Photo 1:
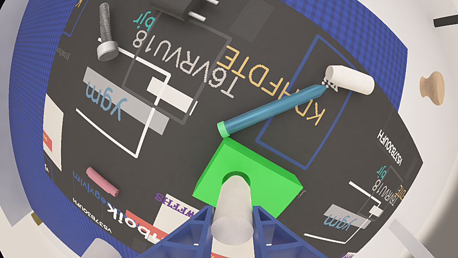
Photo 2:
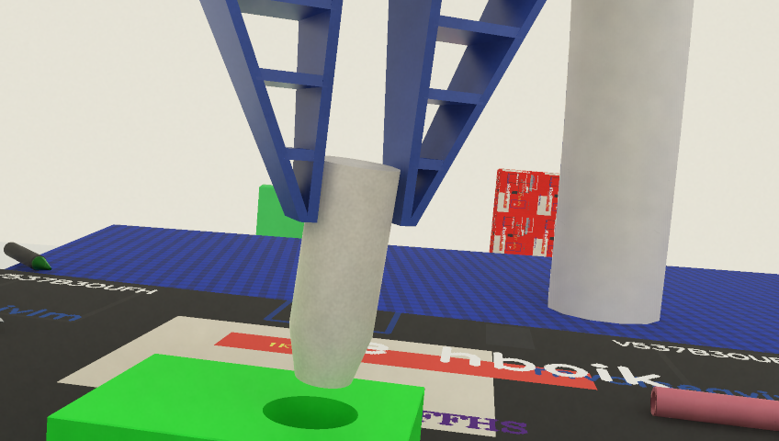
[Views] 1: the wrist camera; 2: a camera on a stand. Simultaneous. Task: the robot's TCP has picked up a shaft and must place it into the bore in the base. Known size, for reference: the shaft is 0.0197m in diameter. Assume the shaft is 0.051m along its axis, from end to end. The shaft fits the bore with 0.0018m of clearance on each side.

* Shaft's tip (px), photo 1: [236, 183]
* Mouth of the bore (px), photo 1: [236, 183]
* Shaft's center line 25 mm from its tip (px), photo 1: [234, 202]
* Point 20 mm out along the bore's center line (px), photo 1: [236, 198]
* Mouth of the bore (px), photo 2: [310, 411]
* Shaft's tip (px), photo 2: [323, 377]
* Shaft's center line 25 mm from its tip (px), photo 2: [339, 275]
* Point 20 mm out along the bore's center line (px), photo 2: [316, 332]
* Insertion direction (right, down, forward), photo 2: [-0.09, 0.99, 0.10]
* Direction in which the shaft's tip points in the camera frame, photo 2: [-0.16, 0.97, 0.16]
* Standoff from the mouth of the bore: 10.8 mm
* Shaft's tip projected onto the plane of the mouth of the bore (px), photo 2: [319, 421]
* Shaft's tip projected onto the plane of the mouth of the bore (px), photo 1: [236, 176]
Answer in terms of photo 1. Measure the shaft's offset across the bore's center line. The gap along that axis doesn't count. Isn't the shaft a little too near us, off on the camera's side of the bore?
Yes
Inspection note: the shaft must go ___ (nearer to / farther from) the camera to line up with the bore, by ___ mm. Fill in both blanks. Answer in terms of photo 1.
Farther from, 6.7 mm
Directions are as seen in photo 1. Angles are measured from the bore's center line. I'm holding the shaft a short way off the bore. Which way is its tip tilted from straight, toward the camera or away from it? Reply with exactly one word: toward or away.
away
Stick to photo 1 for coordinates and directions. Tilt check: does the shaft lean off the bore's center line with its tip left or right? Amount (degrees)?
3 degrees right
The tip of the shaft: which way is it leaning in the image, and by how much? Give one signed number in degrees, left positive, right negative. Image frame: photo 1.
-3°
